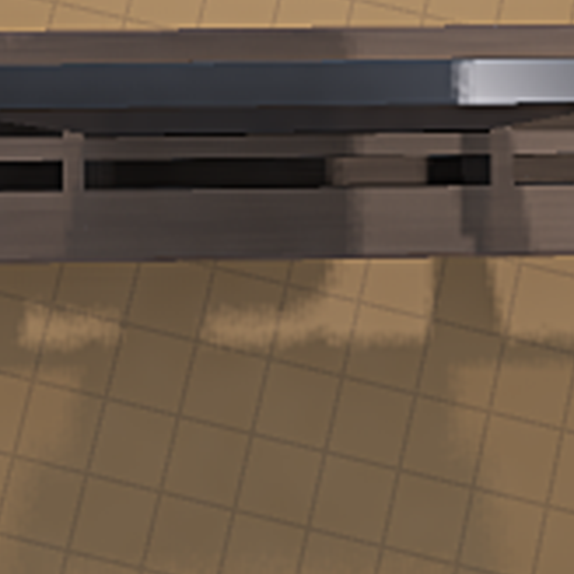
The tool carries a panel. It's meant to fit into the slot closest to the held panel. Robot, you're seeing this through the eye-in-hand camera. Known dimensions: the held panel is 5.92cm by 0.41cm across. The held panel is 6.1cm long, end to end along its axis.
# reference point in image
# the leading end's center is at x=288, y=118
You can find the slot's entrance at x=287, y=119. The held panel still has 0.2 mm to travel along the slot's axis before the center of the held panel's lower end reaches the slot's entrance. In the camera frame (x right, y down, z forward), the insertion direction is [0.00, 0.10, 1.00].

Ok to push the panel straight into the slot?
Yes. It's lined up and straight, so guide it straight in.
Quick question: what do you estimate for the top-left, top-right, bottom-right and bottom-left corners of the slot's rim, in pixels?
x=84, y=106, x=489, y=100, x=490, y=132, x=84, y=137
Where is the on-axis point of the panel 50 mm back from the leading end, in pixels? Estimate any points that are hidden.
x=287, y=93
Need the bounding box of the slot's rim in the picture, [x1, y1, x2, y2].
[84, 100, 490, 137]
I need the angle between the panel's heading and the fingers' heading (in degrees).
40 degrees
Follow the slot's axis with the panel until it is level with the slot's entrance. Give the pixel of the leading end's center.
x=288, y=118
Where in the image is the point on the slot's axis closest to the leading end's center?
x=287, y=119
